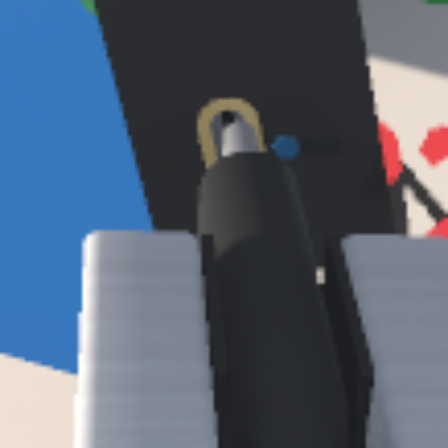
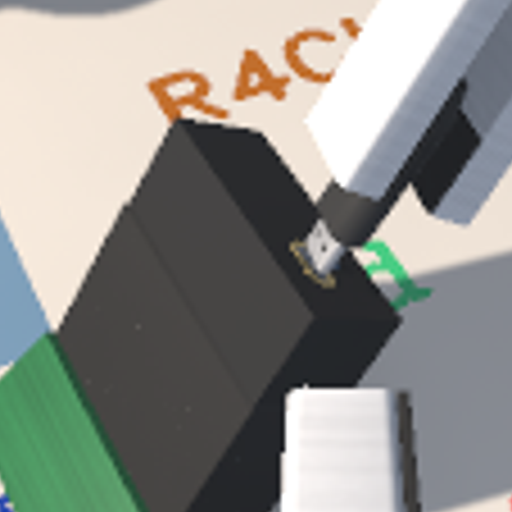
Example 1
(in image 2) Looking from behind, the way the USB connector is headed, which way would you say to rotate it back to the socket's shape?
Counterclockwise.
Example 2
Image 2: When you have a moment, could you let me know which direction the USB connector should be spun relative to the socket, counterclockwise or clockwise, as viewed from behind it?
Counterclockwise
